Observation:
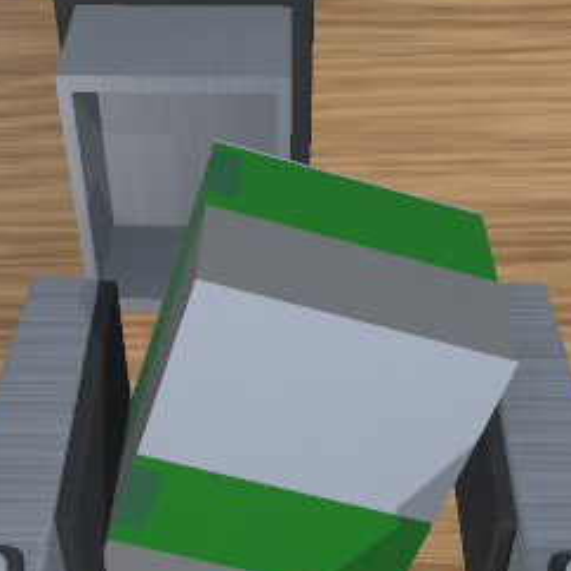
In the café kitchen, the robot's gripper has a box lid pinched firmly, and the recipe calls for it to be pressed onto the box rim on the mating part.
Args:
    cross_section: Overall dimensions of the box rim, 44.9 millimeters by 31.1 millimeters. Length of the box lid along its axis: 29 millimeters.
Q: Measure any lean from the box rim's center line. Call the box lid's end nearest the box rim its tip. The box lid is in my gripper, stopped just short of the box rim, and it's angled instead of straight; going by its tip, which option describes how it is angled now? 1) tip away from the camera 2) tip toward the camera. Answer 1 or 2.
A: 1

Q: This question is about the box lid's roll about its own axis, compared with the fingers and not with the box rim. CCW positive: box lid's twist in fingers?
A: -17°

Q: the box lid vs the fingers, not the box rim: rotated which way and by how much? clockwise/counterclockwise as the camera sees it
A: clockwise, 17°

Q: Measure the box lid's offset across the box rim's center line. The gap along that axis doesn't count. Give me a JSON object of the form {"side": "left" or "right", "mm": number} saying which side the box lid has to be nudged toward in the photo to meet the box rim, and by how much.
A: {"side": "left", "mm": 16.3}

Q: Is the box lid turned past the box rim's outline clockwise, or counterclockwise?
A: clockwise

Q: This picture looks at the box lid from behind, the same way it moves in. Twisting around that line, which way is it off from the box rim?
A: Clockwise.

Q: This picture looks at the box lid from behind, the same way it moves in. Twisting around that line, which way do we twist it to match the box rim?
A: Counterclockwise.

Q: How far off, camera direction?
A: 5.6 mm too far from the camera.

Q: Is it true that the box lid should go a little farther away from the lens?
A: No
